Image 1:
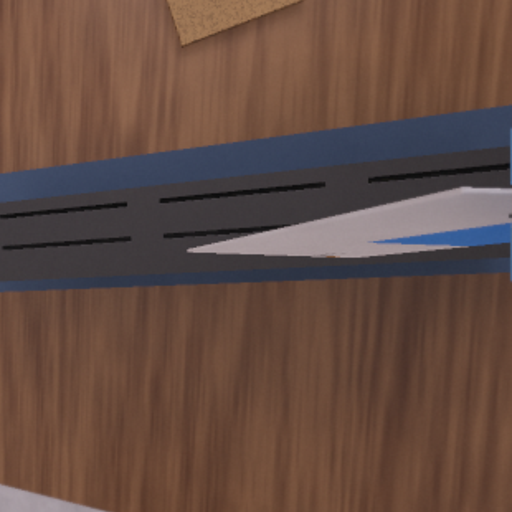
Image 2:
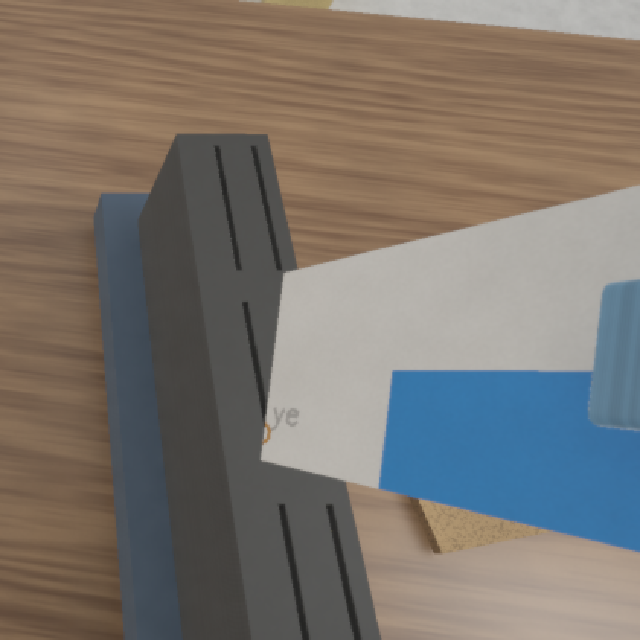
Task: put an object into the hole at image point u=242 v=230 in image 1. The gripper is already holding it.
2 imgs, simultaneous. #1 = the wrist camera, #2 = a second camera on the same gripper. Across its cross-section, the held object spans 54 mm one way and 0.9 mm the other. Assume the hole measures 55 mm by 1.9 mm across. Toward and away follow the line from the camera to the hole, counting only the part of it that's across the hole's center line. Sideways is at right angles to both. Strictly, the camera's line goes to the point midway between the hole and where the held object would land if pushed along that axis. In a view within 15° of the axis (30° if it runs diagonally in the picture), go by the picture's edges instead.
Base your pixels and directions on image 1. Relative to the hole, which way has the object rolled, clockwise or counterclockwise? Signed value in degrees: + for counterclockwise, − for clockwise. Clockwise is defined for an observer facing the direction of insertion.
-6
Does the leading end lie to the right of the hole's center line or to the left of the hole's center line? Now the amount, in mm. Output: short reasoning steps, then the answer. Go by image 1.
Leading end at (269, 253), hole at (242, 230)
Gap along the axis ≈ 19.7 mm
Pushed straight in, it lands at (253, 246)
Its miss has a component of 11.6 px right
Scale that way ≈ 3.06 px/mm
Offset = 11.6 / 3.06 = 3.8 mm
Answer: 3.8 mm right
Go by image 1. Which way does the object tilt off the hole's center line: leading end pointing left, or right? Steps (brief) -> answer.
Leading end at (269, 253)
50 mm back along its center line: (414, 232)
If it were straight, that would be at (339, 285)
The difference has a component of 82.9 px right
At about 5.65 px/mm, that's 82.9 / 5.65 = 14.7 mm
Its tail end leans asin(14.7 / 50) = 17° that way, so its leading end points left
Answer: left
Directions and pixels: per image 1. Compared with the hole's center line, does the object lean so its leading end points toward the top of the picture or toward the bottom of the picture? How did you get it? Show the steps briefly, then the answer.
Leading end at (269, 253)
50 mm back along its center line: (414, 232)
If it were straight, that would be at (339, 285)
The difference has a component of 53.4 px toward the top of the picture
At about 4.48 px/mm, that's 53.4 / 4.48 = 11.9 mm
Its tail end leans asin(11.9 / 50) = 14° that way, so its leading end points toward the bottom of the picture
Answer: down
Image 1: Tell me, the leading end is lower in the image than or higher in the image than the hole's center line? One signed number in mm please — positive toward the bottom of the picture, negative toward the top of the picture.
+5.8
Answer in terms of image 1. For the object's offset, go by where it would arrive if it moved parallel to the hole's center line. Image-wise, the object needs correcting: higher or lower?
Higher
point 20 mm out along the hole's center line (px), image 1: (257, 236)
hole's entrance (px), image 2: (258, 377)
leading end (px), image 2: (273, 366)
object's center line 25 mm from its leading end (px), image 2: (352, 365)
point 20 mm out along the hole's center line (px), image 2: (293, 355)
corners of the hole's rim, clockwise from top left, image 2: (242, 302), (247, 302), (277, 461), (270, 461)
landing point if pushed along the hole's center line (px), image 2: (241, 386)
